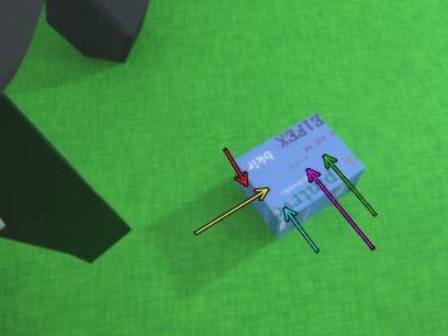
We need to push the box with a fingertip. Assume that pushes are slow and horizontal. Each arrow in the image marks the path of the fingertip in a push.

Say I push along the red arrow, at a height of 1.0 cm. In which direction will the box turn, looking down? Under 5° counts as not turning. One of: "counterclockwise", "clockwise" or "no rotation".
counterclockwise
